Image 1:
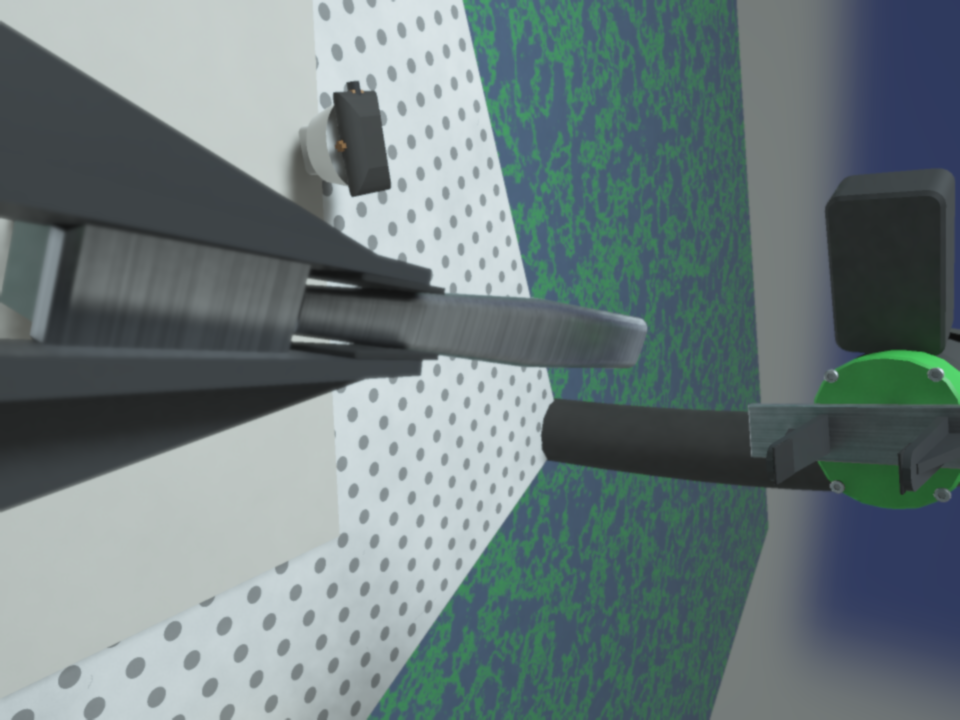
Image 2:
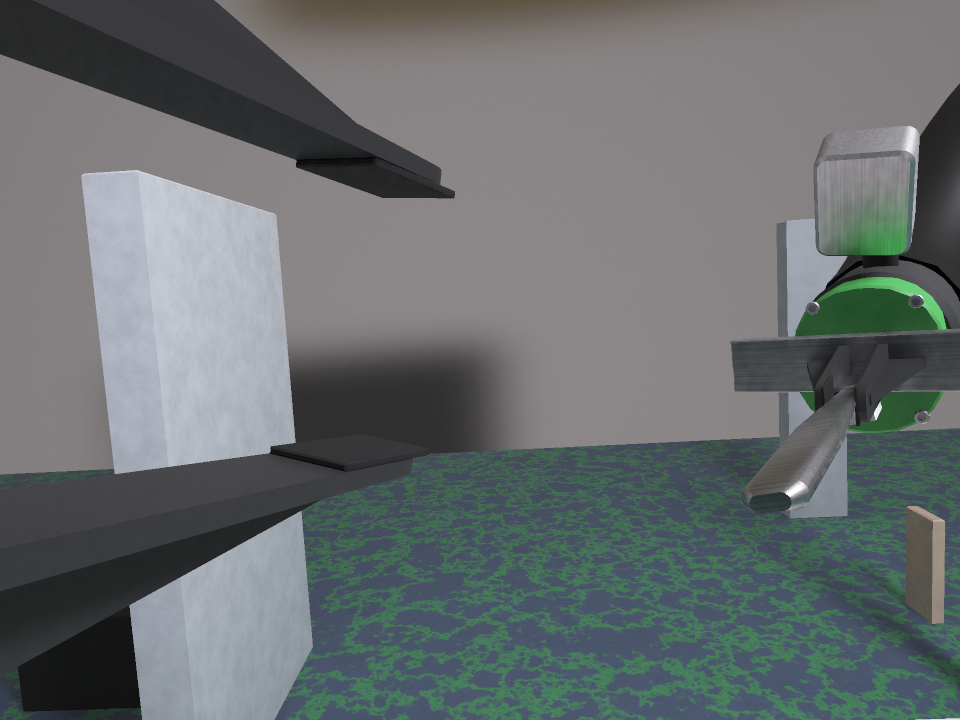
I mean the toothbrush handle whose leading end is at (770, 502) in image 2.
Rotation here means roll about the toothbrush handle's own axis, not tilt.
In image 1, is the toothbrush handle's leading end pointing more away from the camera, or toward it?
Away

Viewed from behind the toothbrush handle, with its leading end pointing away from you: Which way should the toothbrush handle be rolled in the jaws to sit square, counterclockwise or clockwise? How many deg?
12.7° counterclockwise
